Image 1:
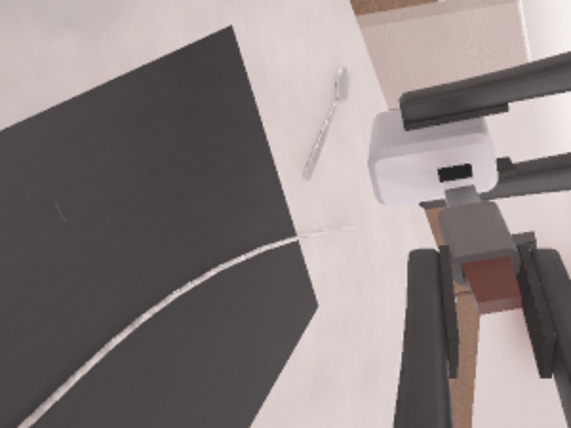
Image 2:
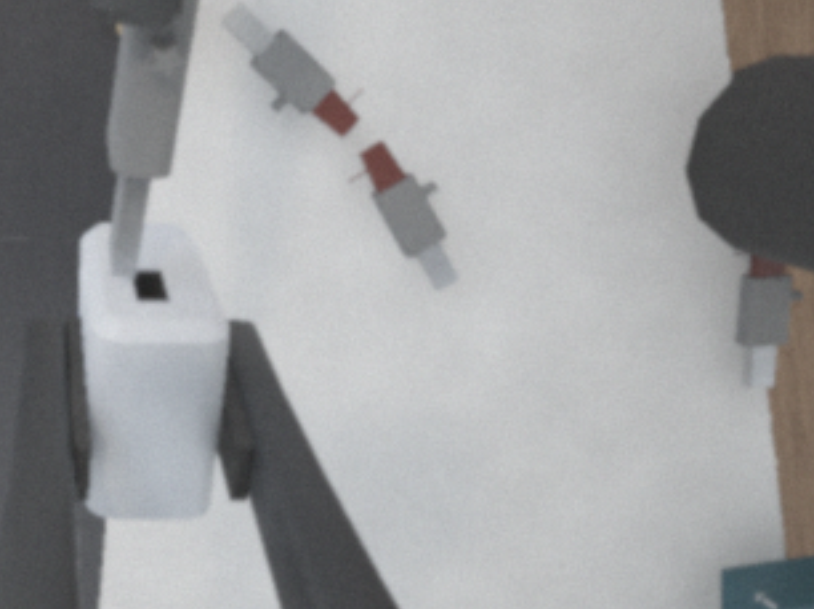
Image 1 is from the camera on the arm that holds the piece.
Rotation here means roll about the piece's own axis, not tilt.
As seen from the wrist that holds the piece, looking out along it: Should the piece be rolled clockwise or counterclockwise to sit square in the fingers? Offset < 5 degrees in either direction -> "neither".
Clockwise
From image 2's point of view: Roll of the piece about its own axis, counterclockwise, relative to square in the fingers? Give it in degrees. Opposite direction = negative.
+8.7
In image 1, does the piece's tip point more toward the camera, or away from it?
Away
